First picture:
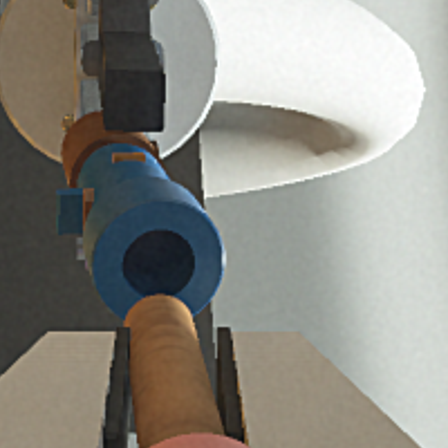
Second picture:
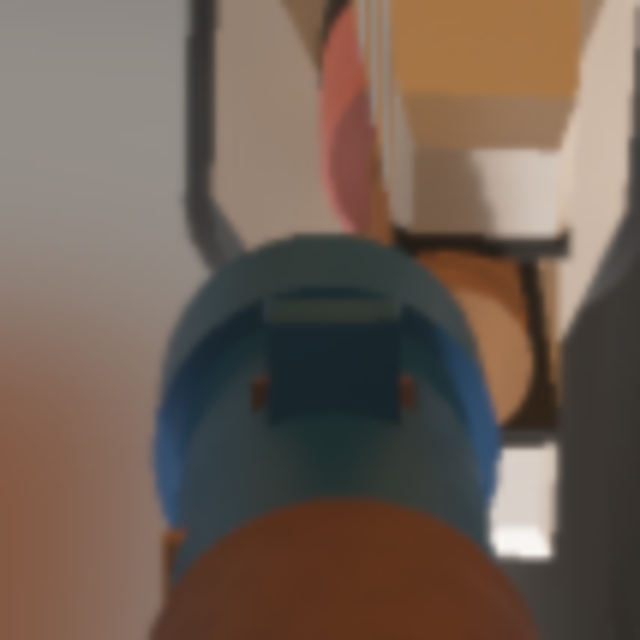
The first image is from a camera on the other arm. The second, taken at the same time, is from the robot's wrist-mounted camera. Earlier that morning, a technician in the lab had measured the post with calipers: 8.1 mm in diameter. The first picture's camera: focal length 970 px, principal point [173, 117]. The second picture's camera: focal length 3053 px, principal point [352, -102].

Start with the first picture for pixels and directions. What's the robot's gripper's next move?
Swing the held piece's tail end 5 degrees right, pivoting on its leading end. Move the held piece 2 mm left and 6 mm farther from the camera. Then guide it straight on.
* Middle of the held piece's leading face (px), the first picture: [158, 264]
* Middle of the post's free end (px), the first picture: [158, 327]
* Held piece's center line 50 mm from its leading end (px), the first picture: [110, 164]
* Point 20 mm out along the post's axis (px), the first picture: [145, 264]
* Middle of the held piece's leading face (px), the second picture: [322, 389]
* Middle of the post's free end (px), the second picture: [452, 365]
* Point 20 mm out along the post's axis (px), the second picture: [466, 529]
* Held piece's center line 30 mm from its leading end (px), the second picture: [337, 611]
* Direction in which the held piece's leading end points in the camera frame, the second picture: [-0.03, -0.14, 0.99]
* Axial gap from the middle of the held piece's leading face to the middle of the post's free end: 3 mm
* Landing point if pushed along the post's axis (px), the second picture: [323, 367]
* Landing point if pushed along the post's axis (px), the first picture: [161, 274]
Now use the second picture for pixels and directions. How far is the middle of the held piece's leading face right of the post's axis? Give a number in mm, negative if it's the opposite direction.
-7
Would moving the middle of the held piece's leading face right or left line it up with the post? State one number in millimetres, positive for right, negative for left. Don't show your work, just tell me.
+7
